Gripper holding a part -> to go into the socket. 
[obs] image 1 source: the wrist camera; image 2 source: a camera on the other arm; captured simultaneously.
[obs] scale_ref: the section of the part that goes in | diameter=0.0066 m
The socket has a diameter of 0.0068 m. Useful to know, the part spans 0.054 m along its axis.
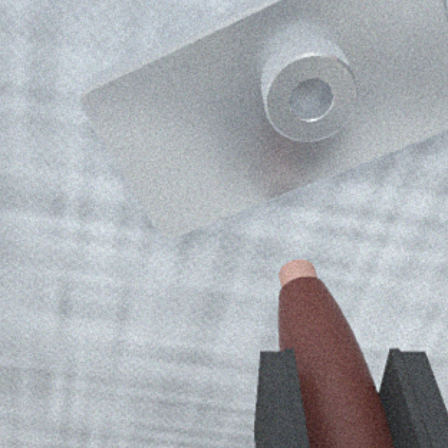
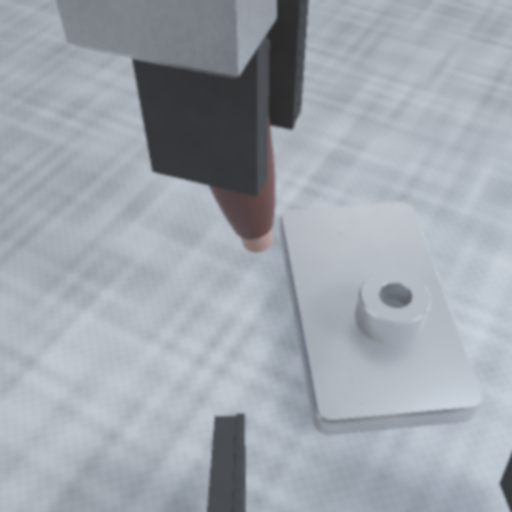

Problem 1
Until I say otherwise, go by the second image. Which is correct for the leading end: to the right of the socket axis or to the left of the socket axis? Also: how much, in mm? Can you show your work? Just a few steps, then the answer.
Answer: Leading end at [258, 241], socket at [395, 294]
Gap along the axis ≈ 5.4 mm
Pushed straight in, it lands at [258, 259]
Its miss has a component of 141.0 px left
Scale that way ≈ 4.74 px/mm
Offset = 141.0 / 4.74 = 29.7 mm
=> 29.7 mm left
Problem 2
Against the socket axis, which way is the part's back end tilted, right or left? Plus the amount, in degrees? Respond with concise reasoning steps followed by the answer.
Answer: Leading end at [258, 241]
10 mm back along its center line: [249, 206]
If it were straight, that would be at [258, 203]
The difference has a component of 8.3 px left
At about 5.09 px/mm, that's 8.3 / 5.09 = 1.6 mm
Its back end leans asin(1.6 / 10) = 9° that way, so its leading end points right
=> 9° left
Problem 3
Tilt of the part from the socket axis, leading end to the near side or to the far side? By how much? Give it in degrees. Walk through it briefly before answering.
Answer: Leading end at [258, 241]
10 mm back along its center line: [249, 206]
If it were straight, that would be at [258, 203]
The difference has a component of 2.8 px to the near side
At about 3.56 px/mm, that's 2.8 / 3.56 = 0.8 mm
Its back end leans asin(0.8 / 10) = 5° that way, so its leading end points to the far side
=> 5° to the far side
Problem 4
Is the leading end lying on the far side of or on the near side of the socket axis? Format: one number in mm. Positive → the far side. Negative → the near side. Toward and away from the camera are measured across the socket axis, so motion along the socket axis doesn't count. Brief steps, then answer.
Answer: The second image: leading end at [258, 241], socket at [395, 294]
The first image: leading end at [296, 271], socket at [311, 100]
Let g be the gap along the axis, d the offset away from the second image's camera, and s the offset to the right in the second image
s ≈ -29.8 mm
In the second image it looks 3.6 mm out along the axis: 0.67 g + 0.73 d + 0.13 s = 3.6
In the first image it looks -11.5 mm across the axis (right is positive): -0.98 d + 0.21 s = -11.5
Solving: g = 5.3 mm, d = 5.3 mm
=> 5.3
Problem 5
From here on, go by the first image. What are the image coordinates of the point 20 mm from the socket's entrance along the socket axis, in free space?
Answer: [330, 161]
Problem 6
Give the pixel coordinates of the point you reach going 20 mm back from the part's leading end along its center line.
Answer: [321, 361]
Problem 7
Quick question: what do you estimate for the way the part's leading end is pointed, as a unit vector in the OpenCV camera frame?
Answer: [-0.10, -0.74, 0.66]
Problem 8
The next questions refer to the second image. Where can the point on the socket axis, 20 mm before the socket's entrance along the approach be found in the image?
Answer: [416, 221]
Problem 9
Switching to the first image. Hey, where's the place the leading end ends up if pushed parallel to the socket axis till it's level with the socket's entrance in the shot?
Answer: [293, 254]
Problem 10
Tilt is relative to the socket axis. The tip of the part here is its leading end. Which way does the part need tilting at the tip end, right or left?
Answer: Right
